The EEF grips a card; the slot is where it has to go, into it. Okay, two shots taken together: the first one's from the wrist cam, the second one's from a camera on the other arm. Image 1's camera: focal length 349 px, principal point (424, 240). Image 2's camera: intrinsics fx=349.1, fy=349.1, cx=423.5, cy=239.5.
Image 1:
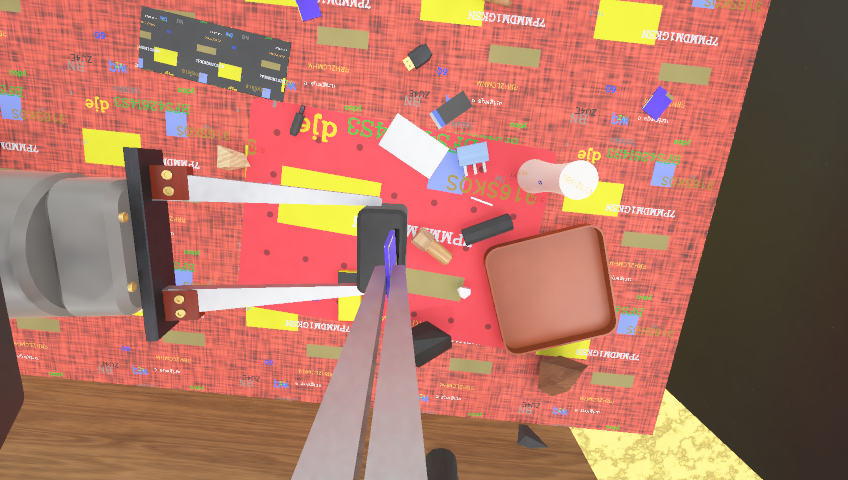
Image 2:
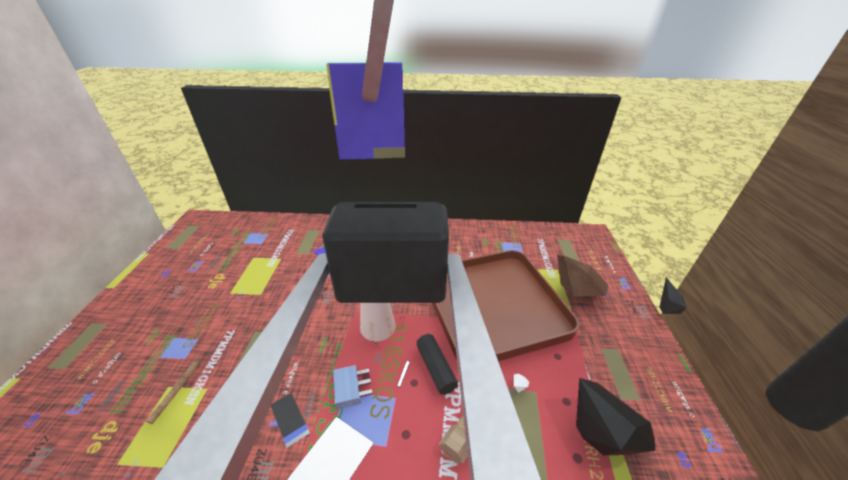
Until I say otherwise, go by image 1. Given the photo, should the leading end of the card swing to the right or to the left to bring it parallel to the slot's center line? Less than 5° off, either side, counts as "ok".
ok

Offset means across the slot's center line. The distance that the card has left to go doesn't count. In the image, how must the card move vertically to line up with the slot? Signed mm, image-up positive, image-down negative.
-3.4 mm

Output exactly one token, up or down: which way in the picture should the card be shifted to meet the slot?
down

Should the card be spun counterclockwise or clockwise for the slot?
Clockwise

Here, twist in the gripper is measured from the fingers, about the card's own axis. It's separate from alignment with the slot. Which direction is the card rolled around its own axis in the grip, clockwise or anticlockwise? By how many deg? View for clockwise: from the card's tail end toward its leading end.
0°
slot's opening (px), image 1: (395, 251)
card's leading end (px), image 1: (394, 254)
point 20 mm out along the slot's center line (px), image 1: (393, 261)
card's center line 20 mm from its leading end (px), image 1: (390, 266)
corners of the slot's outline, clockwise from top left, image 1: (393, 228), (399, 228), (398, 274), (392, 273)
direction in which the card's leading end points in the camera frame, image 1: [-0.01, -0.21, 0.98]
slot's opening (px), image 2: (385, 206)
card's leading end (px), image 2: (372, 157)
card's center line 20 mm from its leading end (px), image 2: (367, 102)
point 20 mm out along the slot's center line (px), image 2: (381, 159)
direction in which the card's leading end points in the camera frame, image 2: [-0.01, 0.80, 0.60]
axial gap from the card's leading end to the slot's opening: 20.8 mm
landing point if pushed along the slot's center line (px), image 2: (377, 205)
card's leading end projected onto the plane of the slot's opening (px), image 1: (396, 245)

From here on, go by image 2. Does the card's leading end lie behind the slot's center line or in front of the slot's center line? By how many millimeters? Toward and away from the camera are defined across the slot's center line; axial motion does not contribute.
0.6 mm behind

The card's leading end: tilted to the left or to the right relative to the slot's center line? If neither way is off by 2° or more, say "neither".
neither
